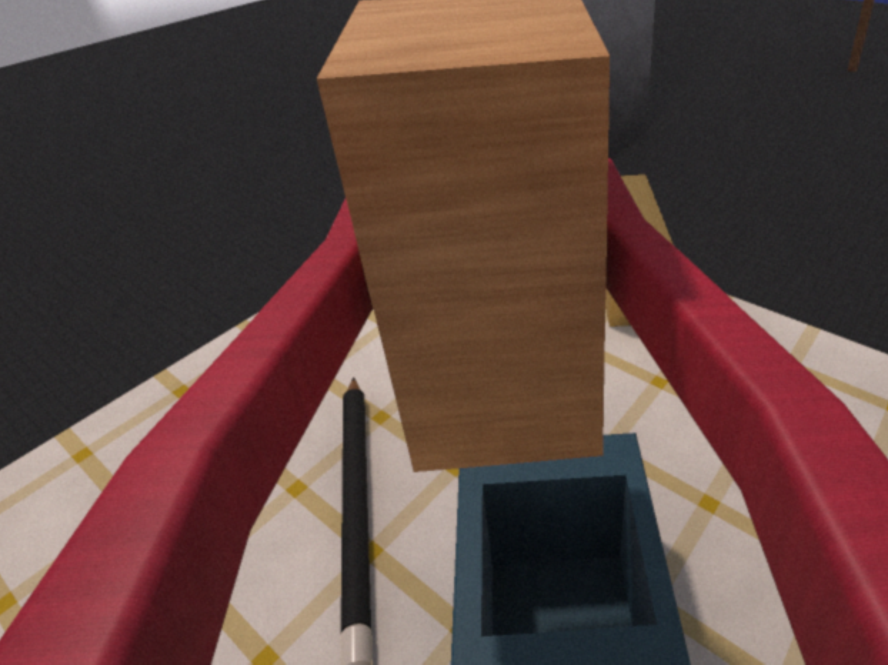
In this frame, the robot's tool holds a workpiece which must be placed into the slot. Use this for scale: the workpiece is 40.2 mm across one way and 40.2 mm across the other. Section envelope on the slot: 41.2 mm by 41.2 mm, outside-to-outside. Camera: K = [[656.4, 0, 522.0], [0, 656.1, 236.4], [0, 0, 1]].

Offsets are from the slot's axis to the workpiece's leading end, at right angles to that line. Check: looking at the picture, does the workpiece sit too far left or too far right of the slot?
Too far left
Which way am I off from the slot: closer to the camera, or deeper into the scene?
Deeper into the scene.
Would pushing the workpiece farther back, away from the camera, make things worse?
Yes
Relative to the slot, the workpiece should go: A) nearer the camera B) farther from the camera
A
